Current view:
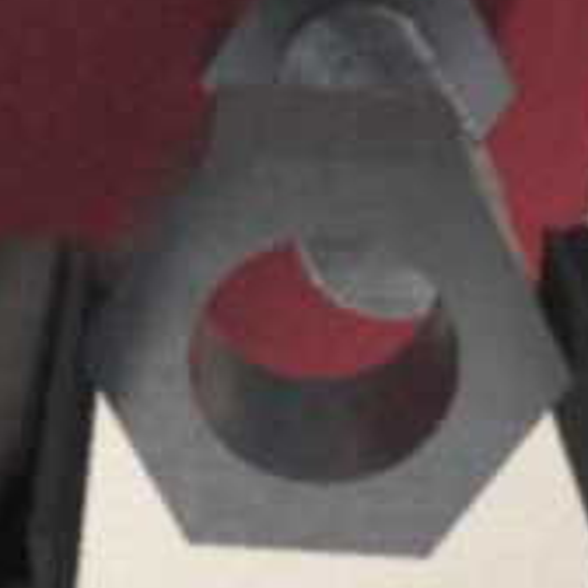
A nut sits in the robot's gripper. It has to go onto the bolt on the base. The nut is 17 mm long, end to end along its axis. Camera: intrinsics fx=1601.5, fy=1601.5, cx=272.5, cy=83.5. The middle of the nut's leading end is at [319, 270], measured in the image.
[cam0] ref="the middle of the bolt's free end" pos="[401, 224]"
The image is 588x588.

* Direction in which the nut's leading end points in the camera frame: [0.00, -0.30, 0.95]
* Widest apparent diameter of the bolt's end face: 199 px
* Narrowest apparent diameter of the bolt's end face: 183 px

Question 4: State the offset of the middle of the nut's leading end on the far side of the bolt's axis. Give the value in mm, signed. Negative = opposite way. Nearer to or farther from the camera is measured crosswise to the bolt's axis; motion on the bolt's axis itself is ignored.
-2.4

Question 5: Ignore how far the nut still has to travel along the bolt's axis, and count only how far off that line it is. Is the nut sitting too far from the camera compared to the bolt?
No
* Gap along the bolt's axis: 11.4 mm

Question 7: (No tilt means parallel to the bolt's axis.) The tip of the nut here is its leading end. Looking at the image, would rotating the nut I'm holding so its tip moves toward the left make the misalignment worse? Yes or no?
No

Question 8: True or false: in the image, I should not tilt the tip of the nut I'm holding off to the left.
False
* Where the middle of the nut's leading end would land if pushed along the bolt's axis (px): [311, 220]
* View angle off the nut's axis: 24 deg
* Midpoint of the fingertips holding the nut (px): [317, 301]
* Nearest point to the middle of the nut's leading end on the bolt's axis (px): [416, 274]
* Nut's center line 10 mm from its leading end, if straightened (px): [327, 321]
